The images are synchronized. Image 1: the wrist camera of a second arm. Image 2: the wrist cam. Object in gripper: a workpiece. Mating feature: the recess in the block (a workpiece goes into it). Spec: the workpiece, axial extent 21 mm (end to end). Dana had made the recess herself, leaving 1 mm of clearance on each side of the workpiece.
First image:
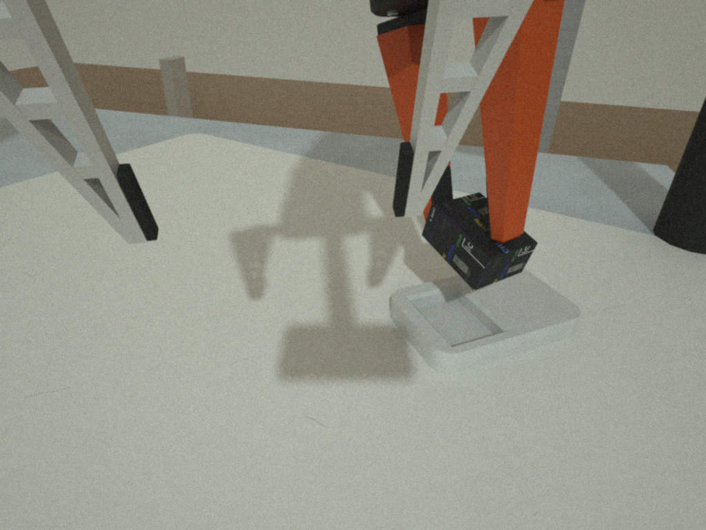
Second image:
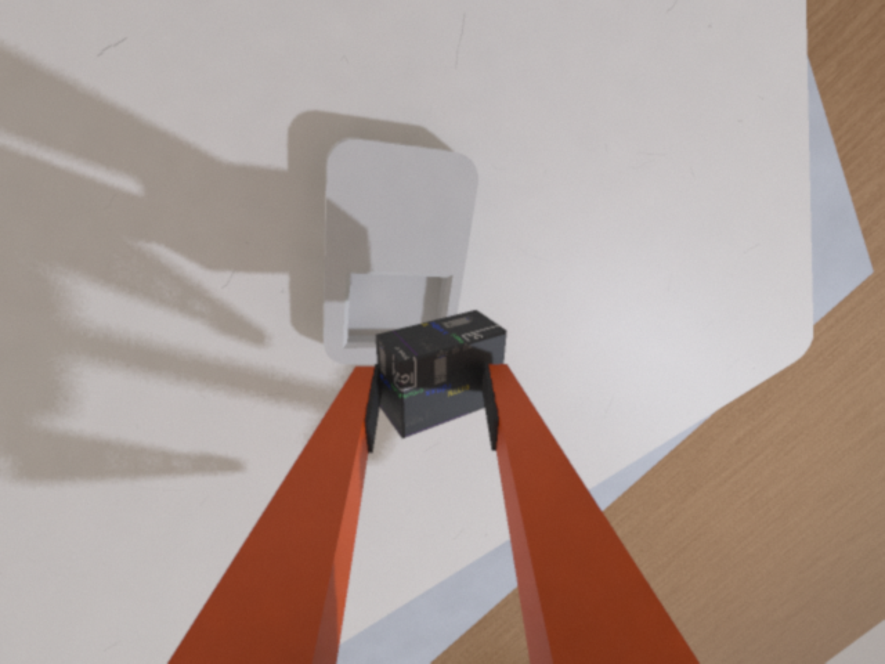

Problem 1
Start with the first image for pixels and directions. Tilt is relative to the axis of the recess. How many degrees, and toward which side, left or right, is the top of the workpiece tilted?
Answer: 9.8 degrees, right
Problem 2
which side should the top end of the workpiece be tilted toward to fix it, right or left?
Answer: left
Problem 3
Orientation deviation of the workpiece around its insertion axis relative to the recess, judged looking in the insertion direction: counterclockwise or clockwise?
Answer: counterclockwise
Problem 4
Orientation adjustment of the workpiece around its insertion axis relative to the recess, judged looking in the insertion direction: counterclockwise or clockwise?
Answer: clockwise
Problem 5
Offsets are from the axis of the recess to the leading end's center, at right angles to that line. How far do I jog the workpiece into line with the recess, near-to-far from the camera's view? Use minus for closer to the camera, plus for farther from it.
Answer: +4.4 mm
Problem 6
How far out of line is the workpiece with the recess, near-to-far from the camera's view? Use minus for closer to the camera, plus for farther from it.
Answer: -4.4 mm
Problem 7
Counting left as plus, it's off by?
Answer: -2.0 mm
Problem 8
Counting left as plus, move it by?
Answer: 2.0 mm
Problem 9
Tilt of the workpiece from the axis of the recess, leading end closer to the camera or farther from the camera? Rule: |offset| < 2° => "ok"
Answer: farther
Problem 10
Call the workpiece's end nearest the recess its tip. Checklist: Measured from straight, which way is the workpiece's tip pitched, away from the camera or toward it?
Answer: The tip is pitched 11.0° away from the camera.
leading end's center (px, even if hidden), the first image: (470, 254)
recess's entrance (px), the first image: (455, 312)
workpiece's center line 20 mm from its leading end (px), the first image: (483, 224)
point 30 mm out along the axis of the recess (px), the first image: (463, 266)
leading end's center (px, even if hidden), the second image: (427, 357)
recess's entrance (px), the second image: (397, 311)
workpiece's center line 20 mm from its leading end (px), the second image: (454, 383)
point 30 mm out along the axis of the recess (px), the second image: (411, 341)
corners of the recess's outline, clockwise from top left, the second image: (350, 274), (448, 278), (438, 343), (347, 344)
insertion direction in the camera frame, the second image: [-0.27, -0.44, 0.86]
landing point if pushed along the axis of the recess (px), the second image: (407, 314)
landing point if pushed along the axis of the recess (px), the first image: (458, 317)
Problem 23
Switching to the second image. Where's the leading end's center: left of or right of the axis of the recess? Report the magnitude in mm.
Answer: right, 3.5 mm
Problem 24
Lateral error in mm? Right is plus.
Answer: 3.5 mm
